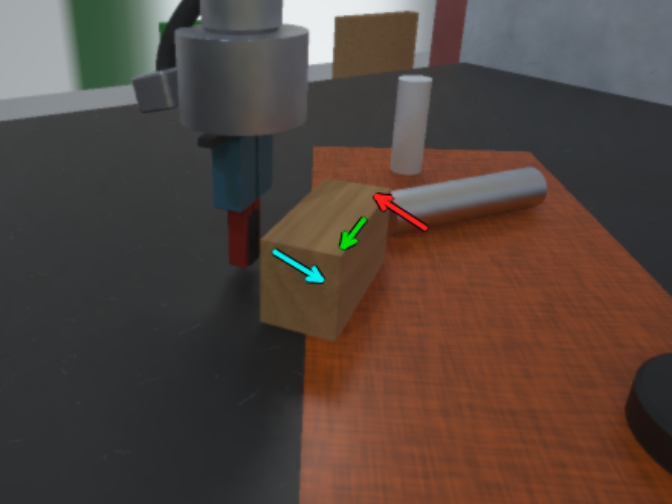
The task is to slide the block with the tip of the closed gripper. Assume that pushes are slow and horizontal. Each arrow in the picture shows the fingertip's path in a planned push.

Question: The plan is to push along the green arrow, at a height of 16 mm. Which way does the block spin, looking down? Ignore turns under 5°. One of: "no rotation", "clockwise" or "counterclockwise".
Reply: no rotation
